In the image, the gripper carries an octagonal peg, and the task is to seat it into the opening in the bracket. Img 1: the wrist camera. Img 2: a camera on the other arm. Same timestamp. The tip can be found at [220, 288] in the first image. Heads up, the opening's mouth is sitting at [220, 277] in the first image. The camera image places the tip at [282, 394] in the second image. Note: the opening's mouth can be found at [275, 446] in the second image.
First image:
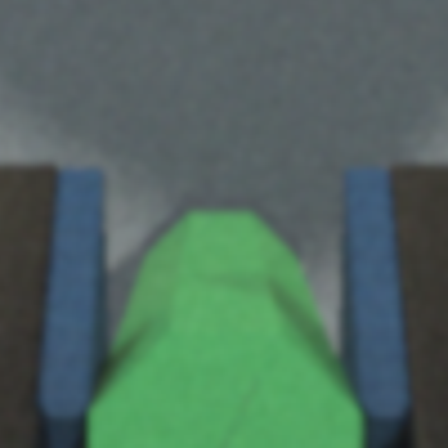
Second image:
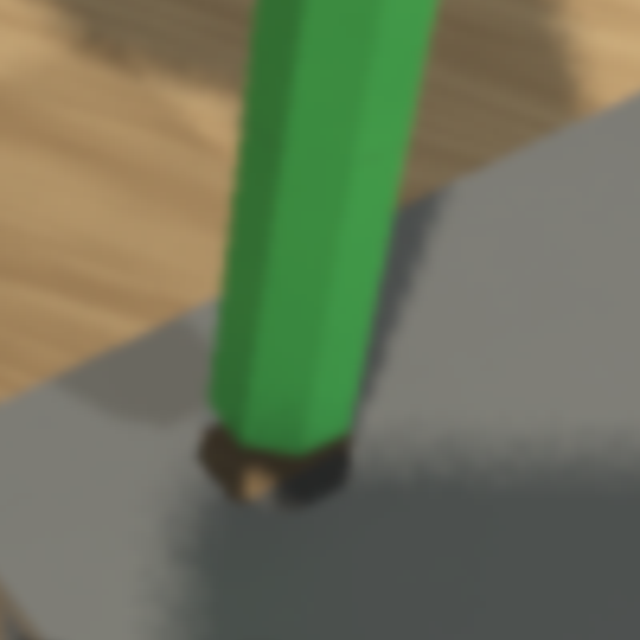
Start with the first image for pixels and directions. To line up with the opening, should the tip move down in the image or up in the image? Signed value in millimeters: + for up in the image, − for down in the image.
0.2
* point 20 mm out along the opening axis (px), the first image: [220, 302]
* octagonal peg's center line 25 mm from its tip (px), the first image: [221, 322]
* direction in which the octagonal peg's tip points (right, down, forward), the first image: [0.00, 0.09, 1.00]
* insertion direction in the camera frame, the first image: [0.00, 0.09, 1.00]
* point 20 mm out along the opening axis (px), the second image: [303, 280]
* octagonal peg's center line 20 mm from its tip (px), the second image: [310, 217]
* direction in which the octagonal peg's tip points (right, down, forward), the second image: [-0.03, 0.60, 0.80]
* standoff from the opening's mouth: 6.5 mm
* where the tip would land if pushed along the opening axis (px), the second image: [273, 445]
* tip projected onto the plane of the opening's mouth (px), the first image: [221, 280]
